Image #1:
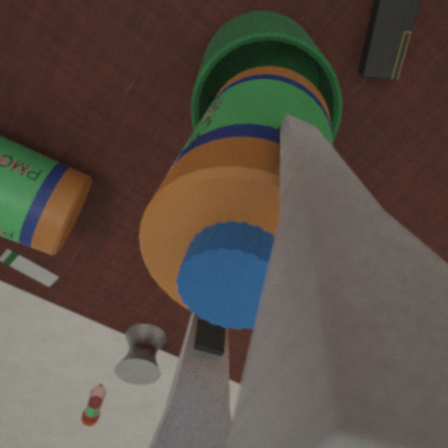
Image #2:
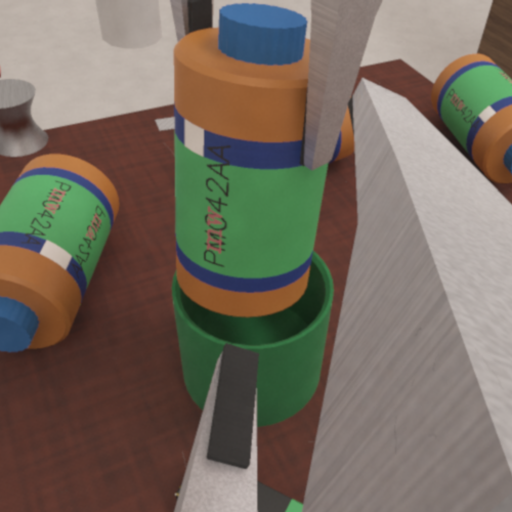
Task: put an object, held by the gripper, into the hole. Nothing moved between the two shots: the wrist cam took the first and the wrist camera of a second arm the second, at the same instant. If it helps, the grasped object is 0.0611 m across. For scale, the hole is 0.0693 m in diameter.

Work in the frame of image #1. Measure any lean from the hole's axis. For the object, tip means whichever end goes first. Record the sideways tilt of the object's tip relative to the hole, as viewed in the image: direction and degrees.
Right, 8°

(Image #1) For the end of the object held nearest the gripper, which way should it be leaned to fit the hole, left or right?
right

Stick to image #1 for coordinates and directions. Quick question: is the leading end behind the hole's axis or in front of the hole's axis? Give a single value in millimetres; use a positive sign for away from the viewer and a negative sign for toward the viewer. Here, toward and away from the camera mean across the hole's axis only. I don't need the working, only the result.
5.2

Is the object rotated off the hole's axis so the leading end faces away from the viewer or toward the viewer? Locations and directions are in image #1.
away
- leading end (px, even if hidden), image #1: (269, 128)
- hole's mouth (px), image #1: (266, 116)
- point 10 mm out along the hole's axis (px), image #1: (267, 123)
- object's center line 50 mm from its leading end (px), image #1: (258, 176)
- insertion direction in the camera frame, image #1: [-0.02, -0.60, 0.80]
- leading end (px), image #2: (242, 275)
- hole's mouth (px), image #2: (253, 283)
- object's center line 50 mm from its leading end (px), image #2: (250, 181)
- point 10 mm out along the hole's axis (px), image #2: (253, 269)
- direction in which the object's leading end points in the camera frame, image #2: [-0.12, 0.78, 0.62]
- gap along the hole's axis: 4.4 mm
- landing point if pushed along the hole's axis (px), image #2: (242, 281)
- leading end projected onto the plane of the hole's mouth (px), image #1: (268, 125)
